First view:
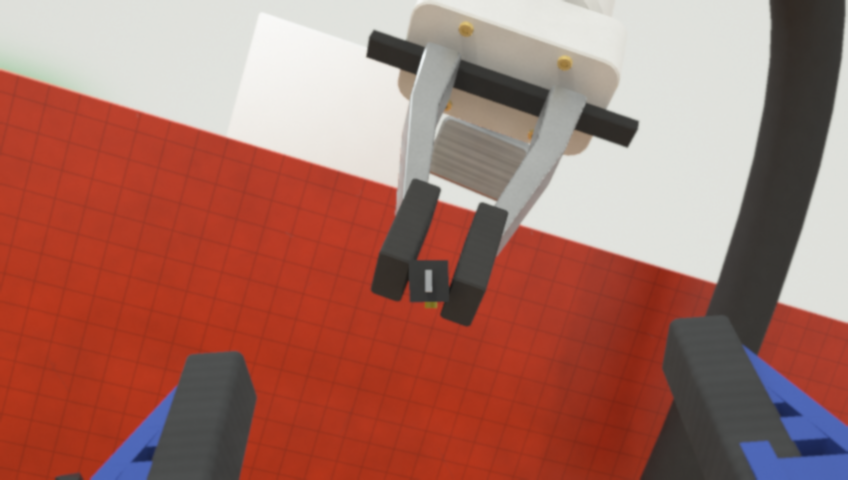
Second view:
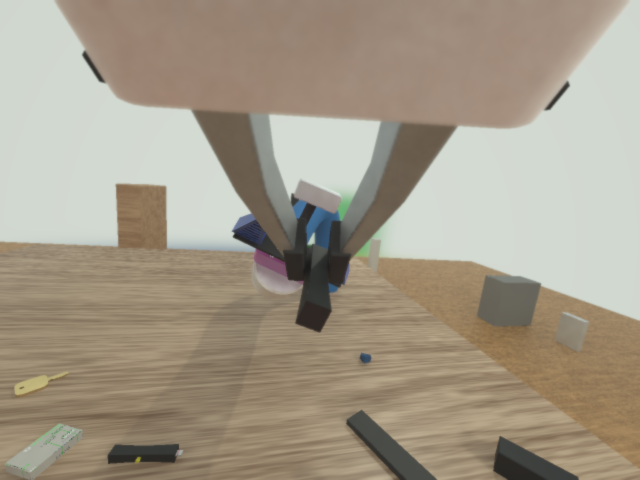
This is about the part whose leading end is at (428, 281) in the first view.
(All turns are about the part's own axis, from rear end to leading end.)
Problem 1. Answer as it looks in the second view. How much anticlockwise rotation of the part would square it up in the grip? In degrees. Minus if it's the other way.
20
